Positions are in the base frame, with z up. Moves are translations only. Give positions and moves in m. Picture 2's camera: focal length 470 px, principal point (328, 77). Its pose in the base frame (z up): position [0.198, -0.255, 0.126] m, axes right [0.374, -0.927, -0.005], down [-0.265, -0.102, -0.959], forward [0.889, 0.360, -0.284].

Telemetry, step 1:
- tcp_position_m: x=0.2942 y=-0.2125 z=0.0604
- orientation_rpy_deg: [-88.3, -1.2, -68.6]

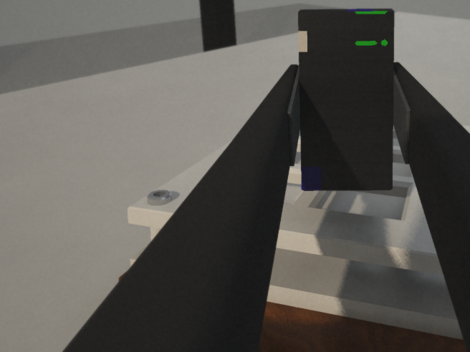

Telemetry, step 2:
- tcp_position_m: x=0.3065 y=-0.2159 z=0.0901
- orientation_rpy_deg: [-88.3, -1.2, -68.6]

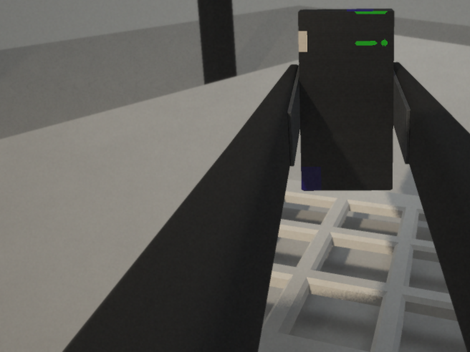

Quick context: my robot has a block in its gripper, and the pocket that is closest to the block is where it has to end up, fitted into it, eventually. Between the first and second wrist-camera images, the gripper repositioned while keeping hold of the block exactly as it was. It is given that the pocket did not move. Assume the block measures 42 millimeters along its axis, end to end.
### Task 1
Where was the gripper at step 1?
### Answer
x=0.2942 y=-0.2125 z=0.0604
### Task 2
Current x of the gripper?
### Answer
0.3065
